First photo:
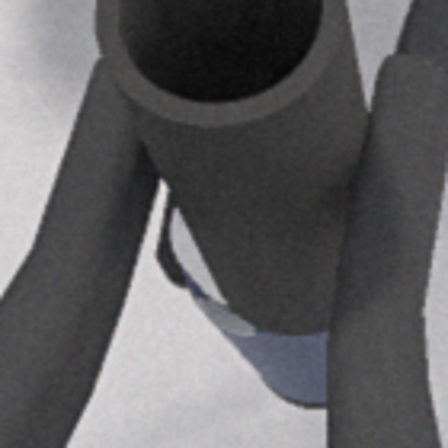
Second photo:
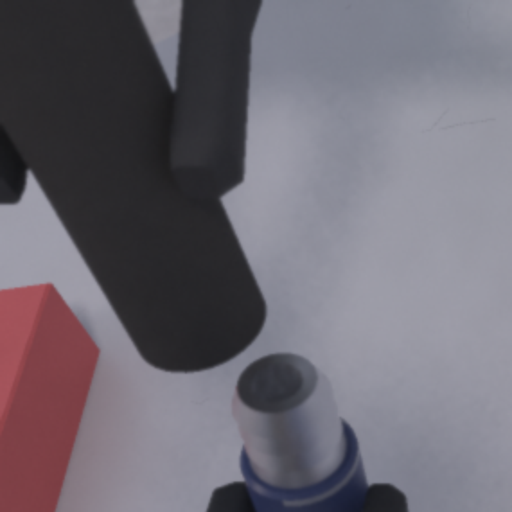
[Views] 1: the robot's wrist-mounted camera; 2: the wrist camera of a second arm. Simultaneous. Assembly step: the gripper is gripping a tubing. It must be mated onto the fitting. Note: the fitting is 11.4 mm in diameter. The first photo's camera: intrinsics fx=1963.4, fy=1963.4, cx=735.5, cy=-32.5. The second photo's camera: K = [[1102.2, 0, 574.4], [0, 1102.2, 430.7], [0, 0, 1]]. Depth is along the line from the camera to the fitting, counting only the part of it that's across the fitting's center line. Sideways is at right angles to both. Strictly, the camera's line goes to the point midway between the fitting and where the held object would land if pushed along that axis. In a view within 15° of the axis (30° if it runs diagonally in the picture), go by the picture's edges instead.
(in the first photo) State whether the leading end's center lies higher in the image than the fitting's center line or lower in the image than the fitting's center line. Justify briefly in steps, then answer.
Leading end at (301, 250), fitting at (229, 214)
Gap along the axis ≈ 4.9 mm
Pushed straight on, it lands at (313, 267)
Its miss has a component of 53.3 px toward the bottom of the picture
Scale that way ≈ 11.52 px/mm
Offset = 53.3 / 11.52 = 4.6 mm
Final answer: Lower
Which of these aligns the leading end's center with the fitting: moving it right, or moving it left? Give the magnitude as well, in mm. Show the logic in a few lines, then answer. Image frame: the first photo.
Leading end at (301, 250), fitting at (229, 214)
Gap along the axis ≈ 4.9 mm
Pushed straight on, it lands at (313, 267)
Its miss has a component of 88.8 px right
Scale that way ≈ 11.88 px/mm
Offset = 88.8 / 11.88 = 7.5 mm
Final answer: Left, 7.5 mm
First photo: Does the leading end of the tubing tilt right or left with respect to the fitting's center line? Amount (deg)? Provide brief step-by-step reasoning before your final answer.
Leading end at (301, 250)
30 mm back along its center line: (259, 122)
If it were straight, that would be at (216, 121)
The difference has a component of 42.6 px right
At about 14.8 px/mm, that's 42.6 / 14.8 = 2.9 mm
Its rear end leans asin(2.9 / 30) = 6° that way, so its leading end points left
Final answer: Left, 6 degrees
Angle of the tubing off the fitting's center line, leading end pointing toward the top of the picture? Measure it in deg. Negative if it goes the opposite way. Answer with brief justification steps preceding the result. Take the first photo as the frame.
Leading end at (301, 250)
30 mm back along its center line: (259, 122)
If it were straight, that would be at (216, 121)
The difference has a component of 0.7 px toward the bottom of the picture
At about 13.98 px/mm, that's 0.7 / 13.98 = 0.1 mm
Its rear end leans asin(0.1 / 30) = 0° that way
Final answer: 0
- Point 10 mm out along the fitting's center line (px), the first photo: (201, 175)
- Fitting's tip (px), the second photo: (277, 382)
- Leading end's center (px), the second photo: (202, 325)
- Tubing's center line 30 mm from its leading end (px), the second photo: (81, 90)
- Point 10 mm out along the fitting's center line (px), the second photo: (257, 319)
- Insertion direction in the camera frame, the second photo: [-0.01, 0.62, 0.78]
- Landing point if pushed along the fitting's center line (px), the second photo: (213, 355)
